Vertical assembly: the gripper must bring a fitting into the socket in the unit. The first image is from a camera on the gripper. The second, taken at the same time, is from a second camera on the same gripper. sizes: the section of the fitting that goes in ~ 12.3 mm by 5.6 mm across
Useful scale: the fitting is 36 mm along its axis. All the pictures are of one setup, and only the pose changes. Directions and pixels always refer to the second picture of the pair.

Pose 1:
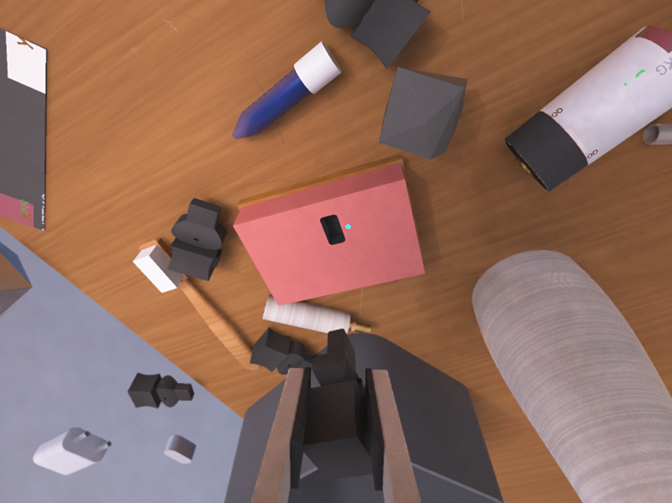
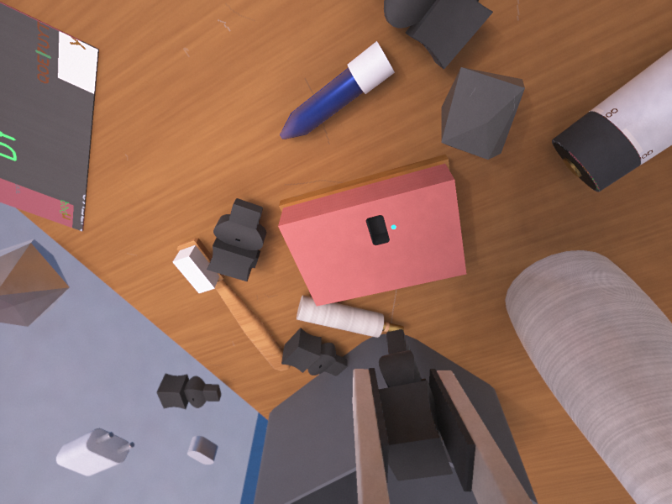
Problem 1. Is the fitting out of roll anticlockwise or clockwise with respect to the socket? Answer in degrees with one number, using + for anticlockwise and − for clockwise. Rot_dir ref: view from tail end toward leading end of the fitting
2

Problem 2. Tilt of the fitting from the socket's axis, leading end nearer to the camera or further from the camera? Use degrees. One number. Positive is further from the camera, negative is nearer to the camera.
0

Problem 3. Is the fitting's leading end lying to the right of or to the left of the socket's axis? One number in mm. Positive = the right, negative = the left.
1.4

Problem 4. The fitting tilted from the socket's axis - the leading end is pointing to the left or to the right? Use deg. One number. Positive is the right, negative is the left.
0
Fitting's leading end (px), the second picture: [398, 342]
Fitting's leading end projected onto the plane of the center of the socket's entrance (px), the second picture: [385, 255]

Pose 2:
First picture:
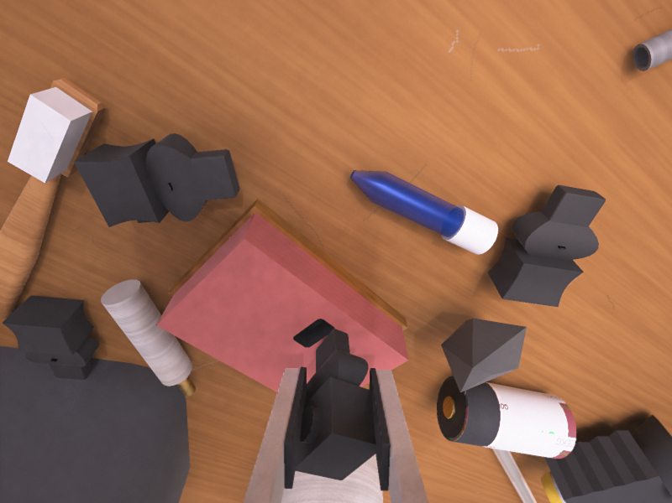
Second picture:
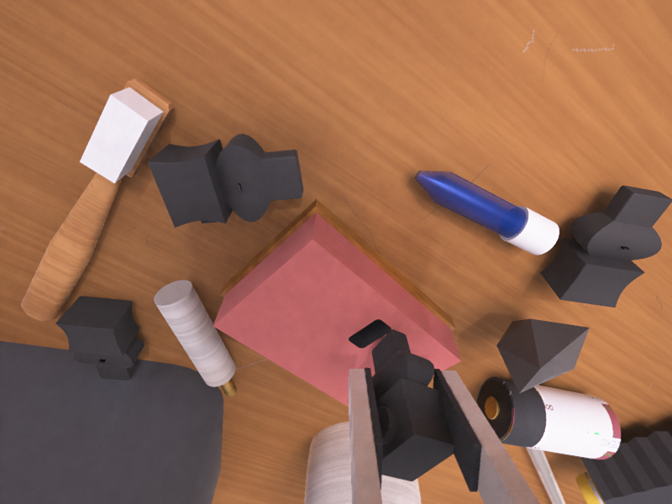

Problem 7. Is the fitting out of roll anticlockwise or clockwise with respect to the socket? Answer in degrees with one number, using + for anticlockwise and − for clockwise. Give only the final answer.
14

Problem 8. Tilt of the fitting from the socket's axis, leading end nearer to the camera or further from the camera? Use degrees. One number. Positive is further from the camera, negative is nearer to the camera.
-1

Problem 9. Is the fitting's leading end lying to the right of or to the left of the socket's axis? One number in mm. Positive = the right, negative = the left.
5.7

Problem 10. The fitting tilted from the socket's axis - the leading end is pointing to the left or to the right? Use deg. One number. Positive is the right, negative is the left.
-3
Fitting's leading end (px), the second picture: [388, 342]
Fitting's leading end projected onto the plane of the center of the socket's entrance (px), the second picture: [387, 336]

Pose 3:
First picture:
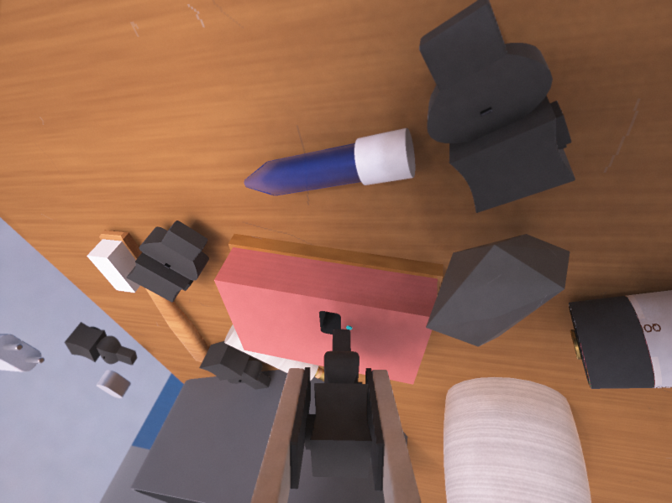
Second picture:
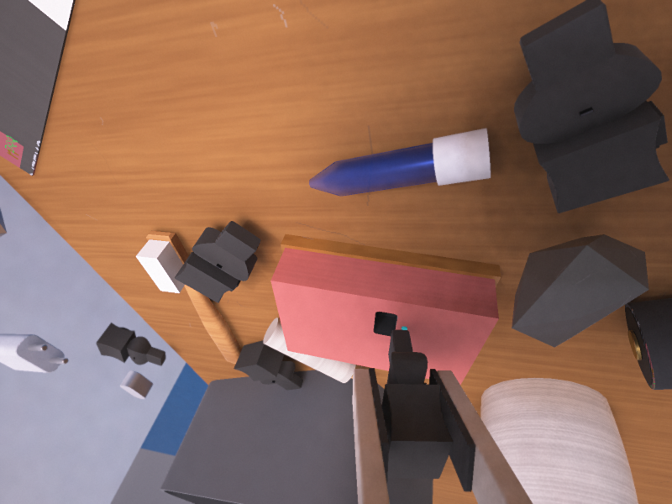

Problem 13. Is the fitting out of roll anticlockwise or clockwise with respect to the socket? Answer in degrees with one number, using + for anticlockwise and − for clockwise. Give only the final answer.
0

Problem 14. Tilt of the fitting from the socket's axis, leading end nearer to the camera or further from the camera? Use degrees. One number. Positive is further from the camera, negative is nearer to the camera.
10

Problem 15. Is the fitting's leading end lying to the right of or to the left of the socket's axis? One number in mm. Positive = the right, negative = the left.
5.0

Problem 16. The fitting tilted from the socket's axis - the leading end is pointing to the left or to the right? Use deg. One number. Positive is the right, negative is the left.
-12
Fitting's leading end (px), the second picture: [398, 342]
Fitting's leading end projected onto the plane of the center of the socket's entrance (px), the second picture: [399, 327]
